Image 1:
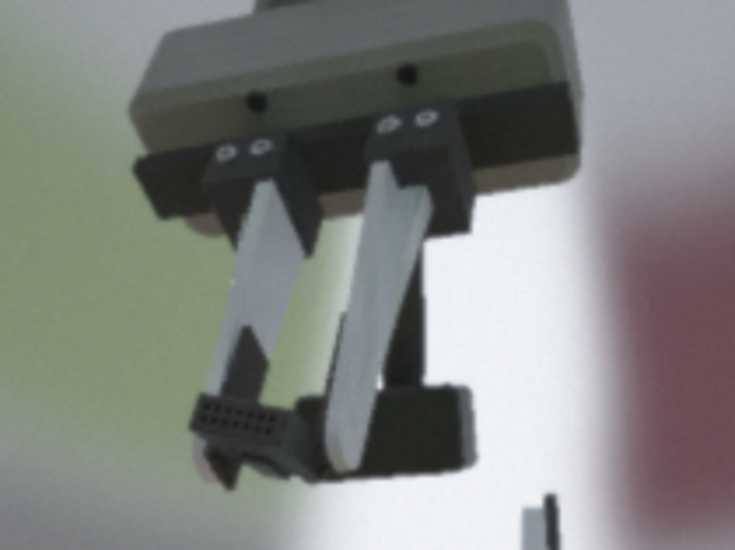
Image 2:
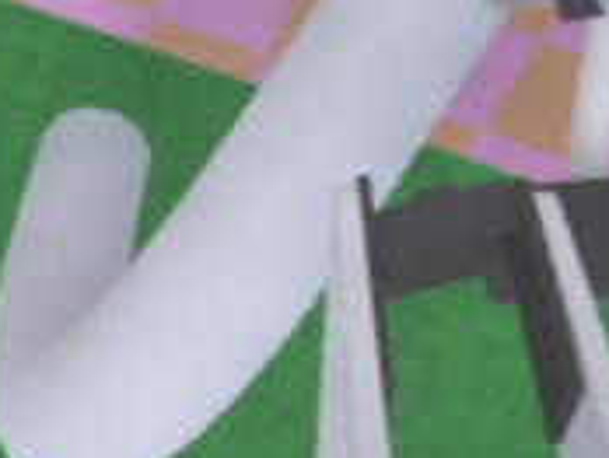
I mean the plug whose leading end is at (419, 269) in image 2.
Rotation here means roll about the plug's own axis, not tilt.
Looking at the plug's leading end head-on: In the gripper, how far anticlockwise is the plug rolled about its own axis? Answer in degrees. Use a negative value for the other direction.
-17
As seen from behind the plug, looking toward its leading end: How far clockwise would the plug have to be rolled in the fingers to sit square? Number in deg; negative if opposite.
17
